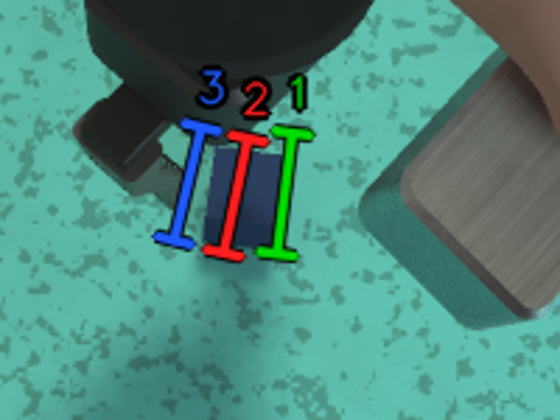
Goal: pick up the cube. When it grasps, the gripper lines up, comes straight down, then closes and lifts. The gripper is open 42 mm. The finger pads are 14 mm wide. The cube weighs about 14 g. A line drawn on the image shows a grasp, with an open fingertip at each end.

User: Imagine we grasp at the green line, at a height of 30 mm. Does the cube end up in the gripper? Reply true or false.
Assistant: false
